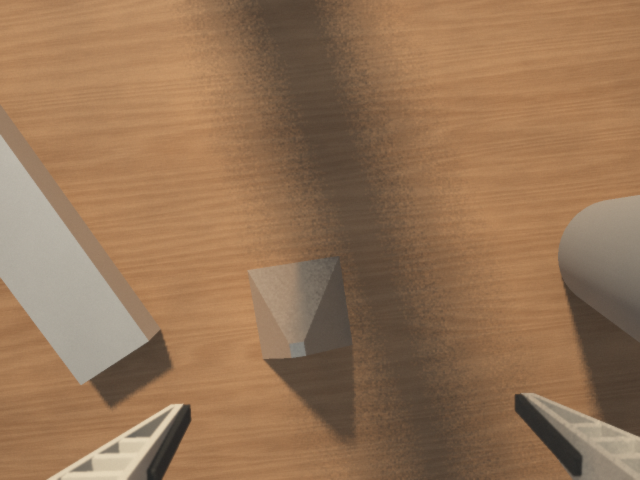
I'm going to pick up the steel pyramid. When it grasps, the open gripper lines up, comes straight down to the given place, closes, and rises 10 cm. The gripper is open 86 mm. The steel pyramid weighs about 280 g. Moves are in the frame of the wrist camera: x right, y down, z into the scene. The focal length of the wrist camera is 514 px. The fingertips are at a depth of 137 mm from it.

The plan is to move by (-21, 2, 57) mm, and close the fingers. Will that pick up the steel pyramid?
No.
